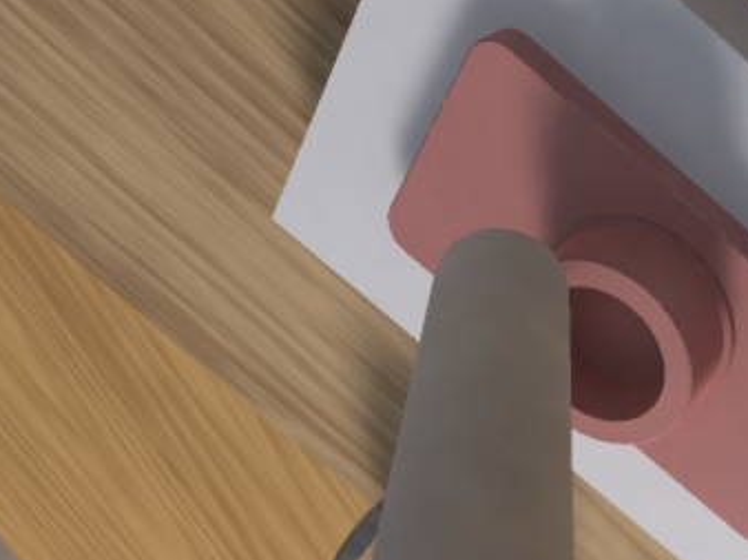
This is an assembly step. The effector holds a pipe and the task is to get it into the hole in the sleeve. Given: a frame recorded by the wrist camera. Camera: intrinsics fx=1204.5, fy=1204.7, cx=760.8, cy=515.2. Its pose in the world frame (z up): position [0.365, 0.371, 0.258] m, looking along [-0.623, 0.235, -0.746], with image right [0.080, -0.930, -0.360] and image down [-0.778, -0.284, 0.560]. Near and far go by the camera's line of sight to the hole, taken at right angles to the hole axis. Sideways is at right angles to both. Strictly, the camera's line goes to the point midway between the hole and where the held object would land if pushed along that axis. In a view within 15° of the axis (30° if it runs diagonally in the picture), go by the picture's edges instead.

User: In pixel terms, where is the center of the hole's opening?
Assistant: (596,356)
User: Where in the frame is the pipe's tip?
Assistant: (501,292)
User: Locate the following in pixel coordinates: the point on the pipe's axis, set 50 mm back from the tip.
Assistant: (490,404)
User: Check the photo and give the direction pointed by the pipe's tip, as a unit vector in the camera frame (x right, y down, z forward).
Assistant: [-0.14, -0.55, 0.83]
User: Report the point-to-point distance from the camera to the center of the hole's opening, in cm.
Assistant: 27.3 cm
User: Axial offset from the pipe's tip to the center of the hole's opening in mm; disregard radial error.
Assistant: 10.9 mm
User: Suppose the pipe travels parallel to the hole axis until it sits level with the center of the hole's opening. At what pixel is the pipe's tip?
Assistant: (527,271)
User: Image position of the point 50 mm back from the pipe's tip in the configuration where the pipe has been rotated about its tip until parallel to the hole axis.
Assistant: (356,410)
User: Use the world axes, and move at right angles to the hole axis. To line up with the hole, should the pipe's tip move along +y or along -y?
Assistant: -y
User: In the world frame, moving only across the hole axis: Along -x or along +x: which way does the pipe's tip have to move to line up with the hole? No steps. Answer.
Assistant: -x
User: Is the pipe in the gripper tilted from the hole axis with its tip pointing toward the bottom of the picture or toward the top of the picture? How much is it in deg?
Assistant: Up, 17°
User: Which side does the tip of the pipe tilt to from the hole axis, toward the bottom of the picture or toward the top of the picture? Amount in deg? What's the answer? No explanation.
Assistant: Up, 17°
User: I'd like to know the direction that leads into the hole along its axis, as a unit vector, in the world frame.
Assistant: [0.00, 0.00, -1.00]
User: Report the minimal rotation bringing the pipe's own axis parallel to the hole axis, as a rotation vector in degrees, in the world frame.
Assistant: [-29, -6, 0]
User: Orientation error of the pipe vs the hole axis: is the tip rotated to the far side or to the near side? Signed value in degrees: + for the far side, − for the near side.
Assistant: +24
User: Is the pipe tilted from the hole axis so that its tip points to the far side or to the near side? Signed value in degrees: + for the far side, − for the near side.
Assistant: +24
